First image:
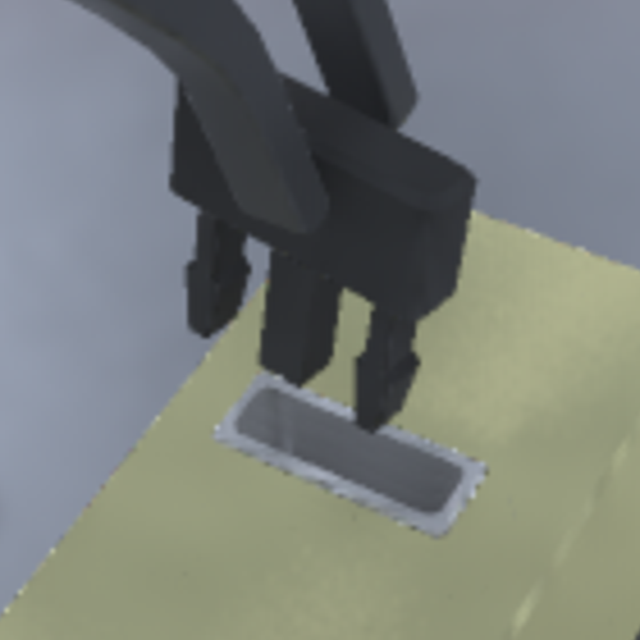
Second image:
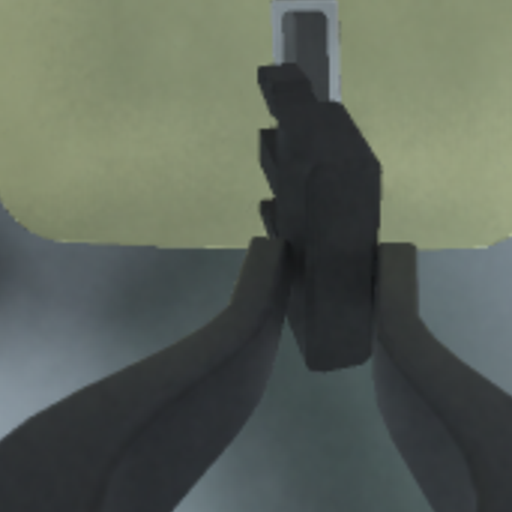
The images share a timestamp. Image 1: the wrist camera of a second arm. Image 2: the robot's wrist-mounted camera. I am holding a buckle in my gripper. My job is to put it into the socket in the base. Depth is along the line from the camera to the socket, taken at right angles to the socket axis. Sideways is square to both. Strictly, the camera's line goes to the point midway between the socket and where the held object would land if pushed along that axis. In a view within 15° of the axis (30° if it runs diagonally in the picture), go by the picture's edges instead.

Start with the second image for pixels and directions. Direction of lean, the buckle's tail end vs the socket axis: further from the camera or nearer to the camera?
Further

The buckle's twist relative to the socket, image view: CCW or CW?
CW

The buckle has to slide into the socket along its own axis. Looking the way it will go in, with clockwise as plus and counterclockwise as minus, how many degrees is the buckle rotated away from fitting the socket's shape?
+2°

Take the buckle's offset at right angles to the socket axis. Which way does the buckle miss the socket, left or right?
left

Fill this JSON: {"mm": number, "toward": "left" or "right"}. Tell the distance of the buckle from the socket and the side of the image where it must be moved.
{"mm": 2.4, "toward": "right"}

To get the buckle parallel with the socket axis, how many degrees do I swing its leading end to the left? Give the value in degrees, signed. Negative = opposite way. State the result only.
-22
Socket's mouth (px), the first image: [346, 448]
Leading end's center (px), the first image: [294, 367]
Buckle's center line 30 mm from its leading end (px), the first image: [326, 124]
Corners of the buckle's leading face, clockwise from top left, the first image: [186, 328], [220, 304], [404, 408], [372, 435]
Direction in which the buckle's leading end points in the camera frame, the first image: [-0.20, 0.77, 0.61]
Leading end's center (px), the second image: [277, 141]
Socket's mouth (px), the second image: [307, 97]
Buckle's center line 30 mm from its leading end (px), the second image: [342, 274]
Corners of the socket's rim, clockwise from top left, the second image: [281, 10], [327, 9], [333, 178], [289, 178]
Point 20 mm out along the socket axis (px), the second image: [293, 149]
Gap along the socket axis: 18.2 mm
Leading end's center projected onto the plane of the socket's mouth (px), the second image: [291, 94]
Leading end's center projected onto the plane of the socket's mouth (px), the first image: [332, 464]

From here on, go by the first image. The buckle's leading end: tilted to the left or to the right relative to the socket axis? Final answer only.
Left

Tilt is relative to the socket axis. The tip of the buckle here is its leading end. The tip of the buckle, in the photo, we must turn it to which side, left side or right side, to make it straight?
right
